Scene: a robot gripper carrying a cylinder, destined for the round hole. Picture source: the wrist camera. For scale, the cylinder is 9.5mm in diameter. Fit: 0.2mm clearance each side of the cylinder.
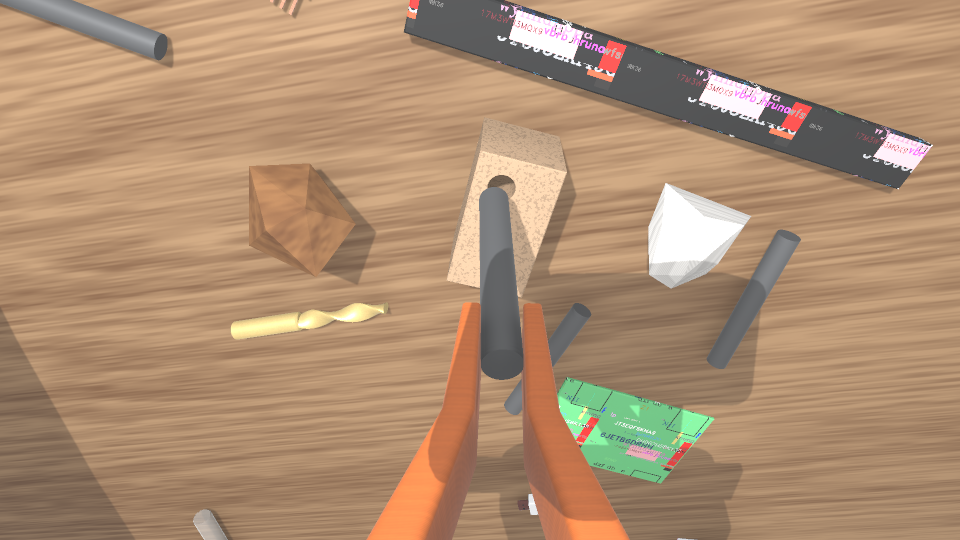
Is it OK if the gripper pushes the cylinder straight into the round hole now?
No. Tilt the cylinder's tail end 2.9 deg left and 3.2 deg towards the camera, pivoting on its tip. Move the cylinder 2.4 mm right and 2.2 mm away from the camera. Then guide it straight in.
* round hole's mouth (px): [501, 188]
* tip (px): [493, 200]
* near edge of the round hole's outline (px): [502, 174]
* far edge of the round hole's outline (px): [500, 200]
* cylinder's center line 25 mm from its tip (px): [496, 243]
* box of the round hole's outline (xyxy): [487, 175, 515, 200]
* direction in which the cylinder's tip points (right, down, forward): [-0.01, -0.60, 0.80]
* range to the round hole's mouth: 19.5 cm
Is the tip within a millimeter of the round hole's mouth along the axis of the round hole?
no
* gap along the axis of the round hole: 14.0 mm
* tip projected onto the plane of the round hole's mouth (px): [494, 182]
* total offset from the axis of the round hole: 3.2 mm
